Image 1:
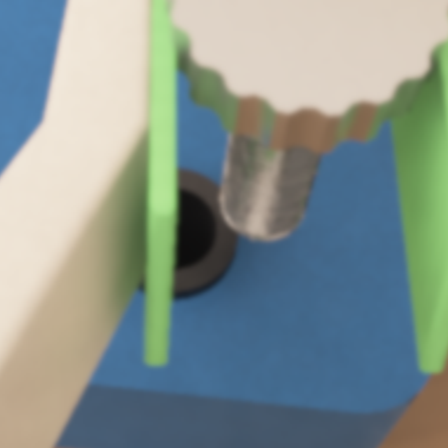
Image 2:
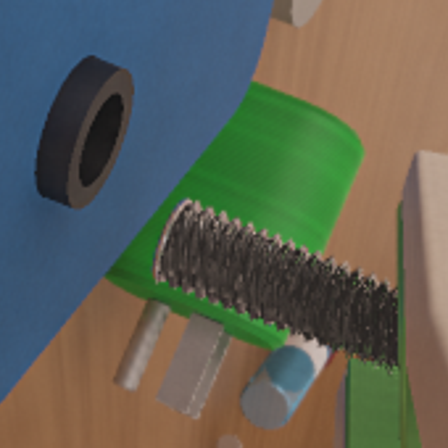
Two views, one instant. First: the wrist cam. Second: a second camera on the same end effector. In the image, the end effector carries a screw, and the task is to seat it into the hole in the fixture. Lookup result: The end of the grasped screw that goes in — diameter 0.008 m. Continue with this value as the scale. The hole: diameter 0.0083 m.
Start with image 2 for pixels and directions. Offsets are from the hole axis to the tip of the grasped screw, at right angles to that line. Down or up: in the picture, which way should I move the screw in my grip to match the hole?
up
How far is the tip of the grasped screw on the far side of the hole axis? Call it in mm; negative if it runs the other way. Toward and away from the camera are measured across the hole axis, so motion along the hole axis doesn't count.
5.5
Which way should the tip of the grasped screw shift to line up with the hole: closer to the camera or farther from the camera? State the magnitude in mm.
closer, 5.5 mm
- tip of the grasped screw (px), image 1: (263, 201)
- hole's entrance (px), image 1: (173, 228)
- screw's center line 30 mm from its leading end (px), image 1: (293, 62)
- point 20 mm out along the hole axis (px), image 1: (181, 149)
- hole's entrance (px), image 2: (101, 140)
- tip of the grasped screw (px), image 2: (169, 238)
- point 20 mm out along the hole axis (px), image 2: (321, 228)
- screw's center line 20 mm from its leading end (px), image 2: (381, 324)
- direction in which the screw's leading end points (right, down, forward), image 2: [-0.92, -0.38, 0.11]
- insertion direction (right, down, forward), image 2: [-0.92, -0.38, 0.10]
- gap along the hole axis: 7.2 mm
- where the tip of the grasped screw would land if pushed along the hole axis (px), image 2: (95, 208)
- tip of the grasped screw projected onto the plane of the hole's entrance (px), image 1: (256, 227)
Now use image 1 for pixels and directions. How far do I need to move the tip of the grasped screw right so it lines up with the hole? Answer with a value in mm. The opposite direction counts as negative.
-7.7
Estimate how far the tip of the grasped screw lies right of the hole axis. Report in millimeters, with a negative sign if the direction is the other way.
7.7
